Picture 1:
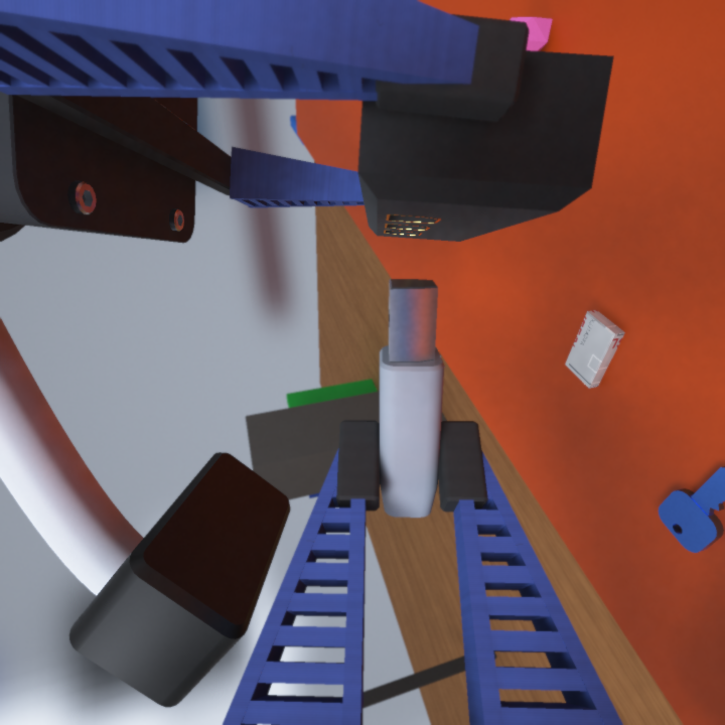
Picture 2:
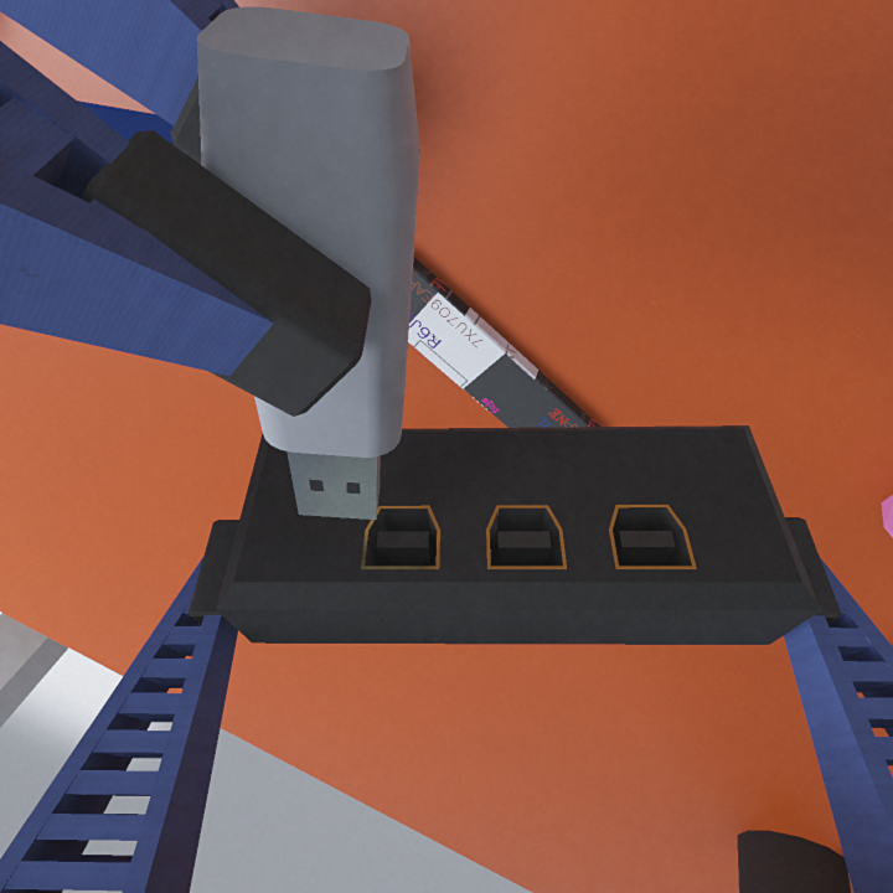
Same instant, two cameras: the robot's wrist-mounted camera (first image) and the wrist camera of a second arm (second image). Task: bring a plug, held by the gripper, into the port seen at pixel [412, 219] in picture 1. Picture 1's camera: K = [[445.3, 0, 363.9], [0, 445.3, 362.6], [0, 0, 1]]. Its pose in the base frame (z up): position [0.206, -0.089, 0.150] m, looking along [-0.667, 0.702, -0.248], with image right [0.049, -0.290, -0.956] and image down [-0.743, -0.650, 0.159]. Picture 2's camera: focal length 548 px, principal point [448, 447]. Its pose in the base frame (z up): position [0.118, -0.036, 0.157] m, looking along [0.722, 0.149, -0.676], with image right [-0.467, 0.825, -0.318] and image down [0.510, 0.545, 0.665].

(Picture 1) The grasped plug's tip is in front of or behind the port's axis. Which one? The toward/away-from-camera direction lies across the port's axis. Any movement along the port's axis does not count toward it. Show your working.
Picture 1: tip at [412, 282], port at [412, 219]
Picture 2: tip at [342, 490], port at [402, 536]
Let g be the gap along the axis, d the offset away from picture 1's camera, and s the offset to the right in picture 1
s ≈ 1.0 mm
In picture 1 it looks 9.5 mm out along the axis: 0.99 g + 0.1 d = 9.5
In picture 2 it looks -5.2 mm across the axis (right is positive): 0.98 d + 0.18 s = -5.2
Solving: g = 10.2 mm, d = -5.5 mm
Final answer: In front
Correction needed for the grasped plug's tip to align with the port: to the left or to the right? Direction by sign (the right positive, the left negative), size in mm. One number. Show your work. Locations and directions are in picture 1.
Tip at [412, 282], port at [412, 219]
Gap along the axis ≈ 10.1 mm
Pushed straight in, it lands at [418, 215]
Its miss has a component of 6.0 px to the right
Scale that way ≈ 6.32 px/mm
Offset = 6.0 / 6.32 = 0.9 mm
Final answer: -0.9
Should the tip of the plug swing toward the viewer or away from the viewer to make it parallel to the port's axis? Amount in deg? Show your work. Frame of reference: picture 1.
If it were straight, the plug would be seen about 92° from end-on
It's seen about 100° from end-on
Its rear end leans 100 - 92 = 8° away from the viewer, so its tip points toward the viewer
Final answer: 8 degrees away
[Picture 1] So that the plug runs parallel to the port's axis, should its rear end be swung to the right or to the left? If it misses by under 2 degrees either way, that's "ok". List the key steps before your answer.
Tip at [412, 282]
30 mm back along its center line: [408, 449]
If it were straight, that would be at [396, 459]
The difference has a component of 10.9 px to the right
At about 5.71 px/mm, that's 10.9 / 5.71 = 1.9 mm
Its rear end leans asin(1.9 / 30) = 4° that way, so its tip points to the left
Final answer: Left
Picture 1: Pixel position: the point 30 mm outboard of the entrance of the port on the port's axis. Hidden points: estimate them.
[397, 393]
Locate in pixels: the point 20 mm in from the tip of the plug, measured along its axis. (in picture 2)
[332, 347]
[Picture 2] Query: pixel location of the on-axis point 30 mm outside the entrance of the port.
[364, 363]
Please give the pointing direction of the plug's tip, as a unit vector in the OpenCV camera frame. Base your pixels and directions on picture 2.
[-0.11, 0.64, 0.76]
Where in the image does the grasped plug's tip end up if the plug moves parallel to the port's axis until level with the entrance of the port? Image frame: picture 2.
[357, 532]
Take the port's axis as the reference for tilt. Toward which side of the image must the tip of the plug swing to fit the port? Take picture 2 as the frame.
Right
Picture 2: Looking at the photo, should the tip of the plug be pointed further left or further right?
It should be pointed further right.
